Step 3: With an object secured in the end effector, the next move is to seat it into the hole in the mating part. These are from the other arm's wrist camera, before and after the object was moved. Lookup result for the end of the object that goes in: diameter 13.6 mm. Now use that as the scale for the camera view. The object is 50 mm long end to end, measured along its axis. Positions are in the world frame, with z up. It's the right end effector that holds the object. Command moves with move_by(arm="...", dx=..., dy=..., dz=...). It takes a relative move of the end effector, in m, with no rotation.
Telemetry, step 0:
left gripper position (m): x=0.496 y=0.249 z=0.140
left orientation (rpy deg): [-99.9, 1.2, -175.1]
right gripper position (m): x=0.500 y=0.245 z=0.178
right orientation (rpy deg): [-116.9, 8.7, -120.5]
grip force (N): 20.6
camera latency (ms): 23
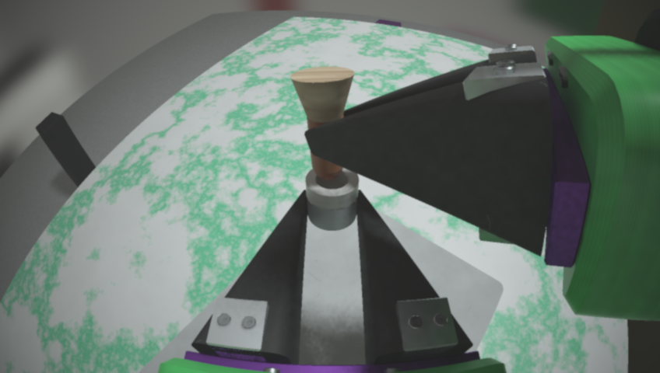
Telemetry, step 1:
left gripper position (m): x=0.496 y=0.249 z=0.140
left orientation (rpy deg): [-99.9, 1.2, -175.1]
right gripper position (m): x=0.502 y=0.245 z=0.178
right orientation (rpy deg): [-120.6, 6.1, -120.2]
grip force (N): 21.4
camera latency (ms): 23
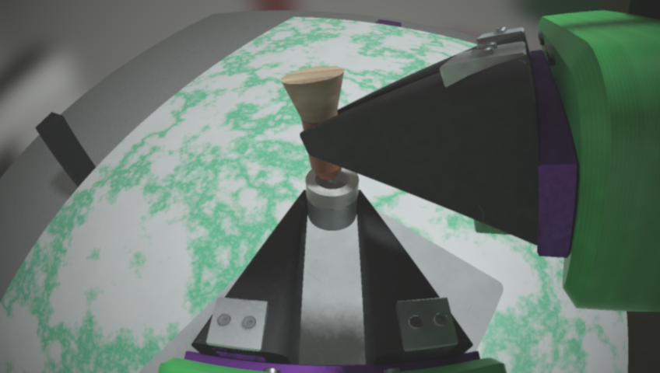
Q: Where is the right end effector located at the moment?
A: x=0.502 y=0.245 z=0.178
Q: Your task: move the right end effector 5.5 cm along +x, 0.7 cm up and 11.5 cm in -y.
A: move_by(arm="right", dx=0.055, dy=-0.115, dz=0.007)
